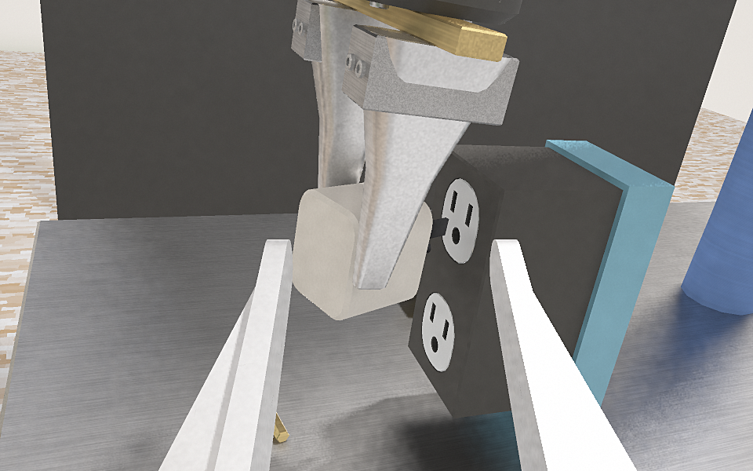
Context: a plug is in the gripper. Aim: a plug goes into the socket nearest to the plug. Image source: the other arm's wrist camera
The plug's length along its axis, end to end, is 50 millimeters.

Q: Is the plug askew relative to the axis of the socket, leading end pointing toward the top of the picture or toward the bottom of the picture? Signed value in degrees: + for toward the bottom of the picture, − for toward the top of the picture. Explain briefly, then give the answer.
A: Leading end at [430, 232]
50 mm back along its center line: [321, 255]
If it were straight, that would be at [295, 235]
The difference has a component of 19.3 px toward the bottom of the picture
At about 3.09 px/mm, that's 19.3 / 3.09 = 6.2 mm
Its tail end leans asin(6.2 / 50) = 7° that way, so its leading end points toward the top of the picture
Answer: -7
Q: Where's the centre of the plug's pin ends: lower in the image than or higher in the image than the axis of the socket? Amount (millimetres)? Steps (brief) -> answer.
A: Leading end at [430, 232], socket at [458, 221]
Gap along the axis ≈ 10.6 mm
Pushed straight in, it lands at [456, 231]
Its miss has a component of 10.3 px toward the bottom of the picture
Scale that way ≈ 2.73 px/mm
Offset = 10.3 / 2.73 = 3.8 mm
Answer: Lower, 3.8 mm
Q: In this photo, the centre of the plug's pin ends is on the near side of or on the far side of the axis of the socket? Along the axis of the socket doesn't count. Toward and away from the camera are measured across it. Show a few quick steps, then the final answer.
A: Leading end at [430, 232], socket at [458, 221]
Gap along the axis ≈ 10.6 mm
Pushed straight in, it lands at [456, 231]
Its miss has a component of 2.2 px to the far side
Scale that way ≈ 1.26 px/mm
Offset = 2.2 / 1.26 = 1.7 mm
Answer: Far side
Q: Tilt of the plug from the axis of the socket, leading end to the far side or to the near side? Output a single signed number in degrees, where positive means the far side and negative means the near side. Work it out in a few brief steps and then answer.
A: If it were straight, the plug would be seen about 65° from end-on
It's seen about 44° from end-on
Its tail end leans 65 - 44 = 21° to the near side, so its leading end points to the far side
Answer: 21
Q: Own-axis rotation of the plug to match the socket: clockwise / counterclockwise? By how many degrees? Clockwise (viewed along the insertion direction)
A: Counterclockwise, 1 degree
